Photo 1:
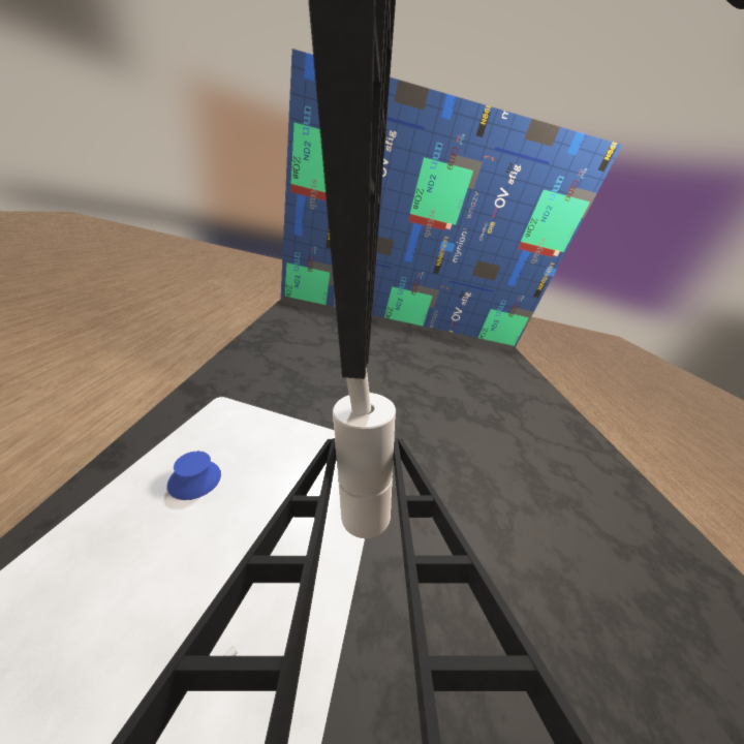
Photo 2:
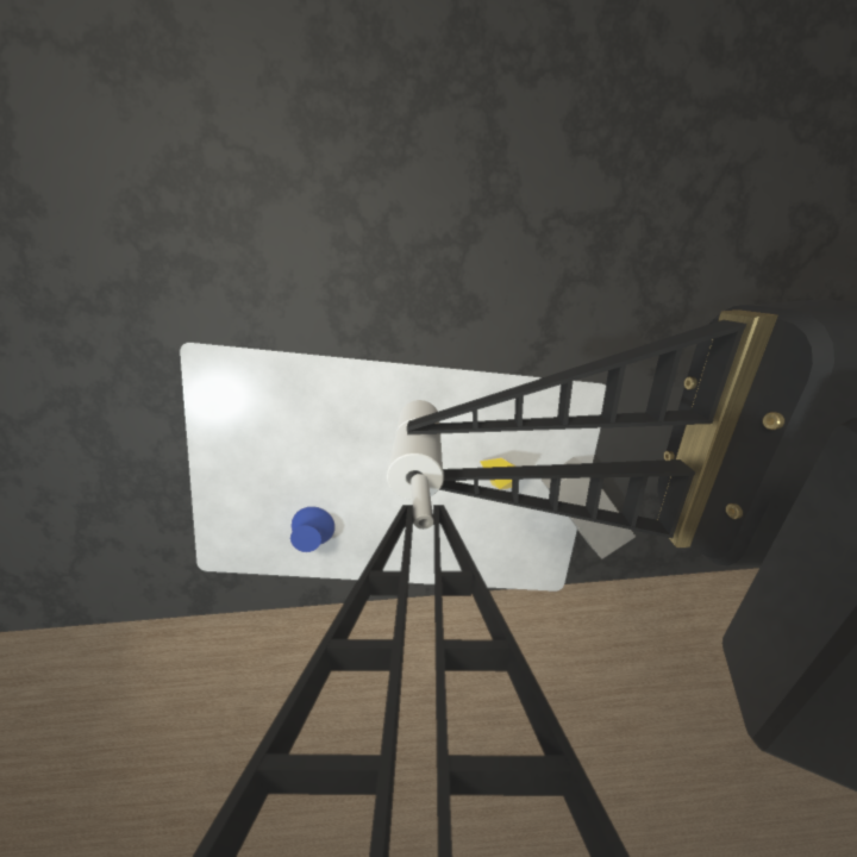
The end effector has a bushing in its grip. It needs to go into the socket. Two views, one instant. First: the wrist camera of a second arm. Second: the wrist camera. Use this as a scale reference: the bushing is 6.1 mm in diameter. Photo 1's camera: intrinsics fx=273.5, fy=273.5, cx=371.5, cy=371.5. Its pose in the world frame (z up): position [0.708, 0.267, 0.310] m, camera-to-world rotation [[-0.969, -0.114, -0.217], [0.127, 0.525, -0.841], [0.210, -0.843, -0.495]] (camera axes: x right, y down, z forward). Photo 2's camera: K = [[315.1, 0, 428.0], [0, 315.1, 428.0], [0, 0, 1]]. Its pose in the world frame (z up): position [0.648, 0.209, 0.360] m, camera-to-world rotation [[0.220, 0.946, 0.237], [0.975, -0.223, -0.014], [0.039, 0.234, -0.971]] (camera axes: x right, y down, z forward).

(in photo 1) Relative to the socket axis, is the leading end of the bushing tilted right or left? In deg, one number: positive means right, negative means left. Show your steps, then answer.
Leading end at (361, 409)
10 mm back along its center line: (357, 383)
If it were straight, that would be at (360, 381)
The difference has a component of 3.0 px left
At about 3.38 px/mm, that's 3.0 / 3.38 = 0.9 mm
Its tail end leans asin(0.9 / 10) = 5° that way, so its leading end points right
Answer: 5
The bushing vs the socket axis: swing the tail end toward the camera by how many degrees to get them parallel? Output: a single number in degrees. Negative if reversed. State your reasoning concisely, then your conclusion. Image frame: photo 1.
If it were straight, the bushing would be seen about 55° from end-on
It's seen about 51° from end-on
Its tail end leans 55 - 51 = 4° toward the camera, so its leading end points away from the camera
Answer: -4
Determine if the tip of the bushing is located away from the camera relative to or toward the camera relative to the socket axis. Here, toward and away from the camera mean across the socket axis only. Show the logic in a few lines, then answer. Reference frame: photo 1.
Photo 1: leading end at (361, 409), socket at (364, 408)
Photo 2: leading end at (419, 480), socket at (415, 478)
Let g be the gap along the axis, d the offset away from photo 1's camera, and s the offset to the right in photo 1
s ≈ -0.9 mm
In photo 1 it looks -0.4 mm out along the axis: 0.83 g + 0.56 d = -0.4
In photo 2 it looks 1.6 mm across the axis (right is positive): -0.98 d - 0.2 s = 1.6
Solving: g = 0.5 mm, d = -1.4 mm
Answer: Toward
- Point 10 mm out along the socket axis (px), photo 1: (363, 380)
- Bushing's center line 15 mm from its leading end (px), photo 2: (422, 512)
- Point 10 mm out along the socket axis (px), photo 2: (413, 496)
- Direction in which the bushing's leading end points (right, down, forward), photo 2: [-0.09, -0.50, 0.86]
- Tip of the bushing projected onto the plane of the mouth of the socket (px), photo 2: (419, 480)
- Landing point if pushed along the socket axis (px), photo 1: (361, 411)
